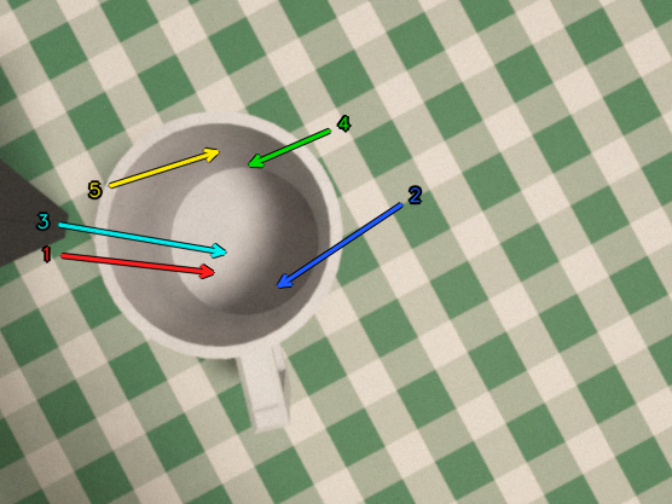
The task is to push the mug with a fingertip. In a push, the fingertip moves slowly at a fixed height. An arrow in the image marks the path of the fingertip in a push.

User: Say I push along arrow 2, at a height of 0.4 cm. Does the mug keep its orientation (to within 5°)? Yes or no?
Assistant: No
